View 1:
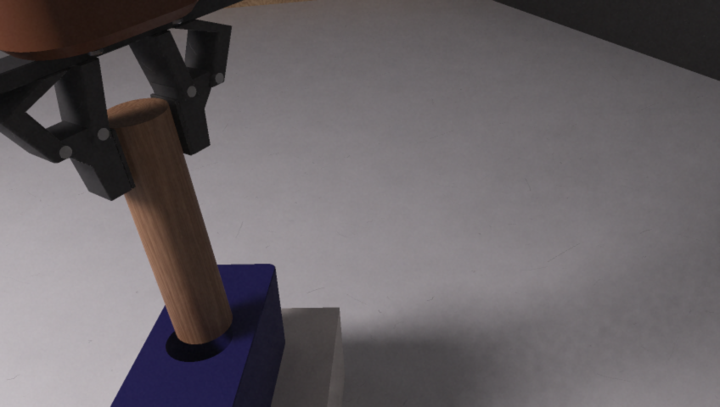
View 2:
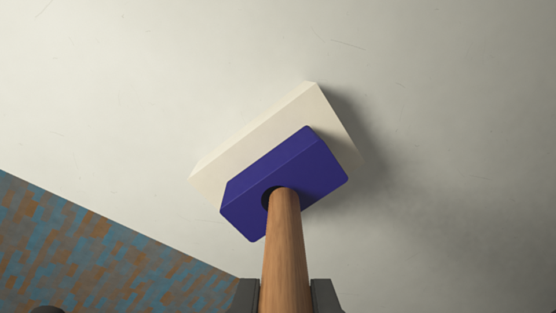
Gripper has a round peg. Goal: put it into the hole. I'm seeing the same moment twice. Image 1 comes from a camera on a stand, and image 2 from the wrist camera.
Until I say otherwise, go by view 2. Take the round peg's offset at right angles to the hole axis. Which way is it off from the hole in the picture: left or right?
Right

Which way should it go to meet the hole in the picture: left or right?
Left

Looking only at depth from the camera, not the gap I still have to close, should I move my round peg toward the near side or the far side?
Toward the far side.

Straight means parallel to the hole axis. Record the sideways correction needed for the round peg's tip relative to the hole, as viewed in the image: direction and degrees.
Left, 6°
